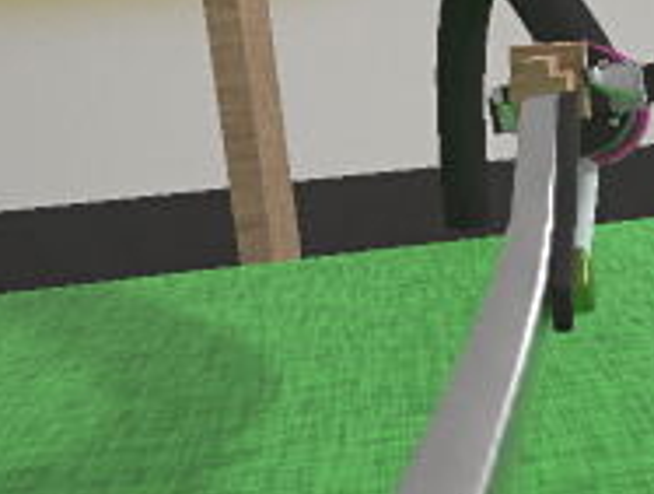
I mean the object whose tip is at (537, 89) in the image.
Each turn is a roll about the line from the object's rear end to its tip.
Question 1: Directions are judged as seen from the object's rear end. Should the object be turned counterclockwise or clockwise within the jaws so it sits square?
clockwise
